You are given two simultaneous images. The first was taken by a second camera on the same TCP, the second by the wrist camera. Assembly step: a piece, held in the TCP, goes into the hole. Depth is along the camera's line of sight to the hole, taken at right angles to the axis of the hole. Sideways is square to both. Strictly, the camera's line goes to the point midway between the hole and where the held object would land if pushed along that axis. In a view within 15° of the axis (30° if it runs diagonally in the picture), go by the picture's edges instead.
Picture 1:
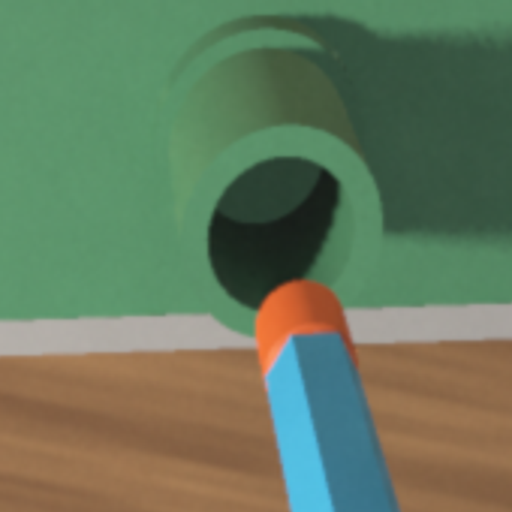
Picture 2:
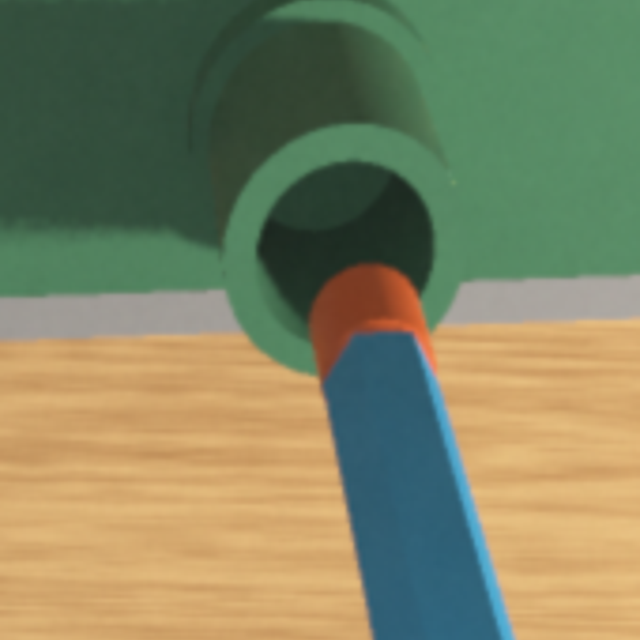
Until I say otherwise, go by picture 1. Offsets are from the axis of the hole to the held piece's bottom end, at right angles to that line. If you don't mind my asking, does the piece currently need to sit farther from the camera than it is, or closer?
closer
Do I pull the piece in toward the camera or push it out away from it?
Pull it in toward the camera, 2.1 mm.
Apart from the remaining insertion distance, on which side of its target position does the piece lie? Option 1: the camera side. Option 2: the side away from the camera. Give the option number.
2
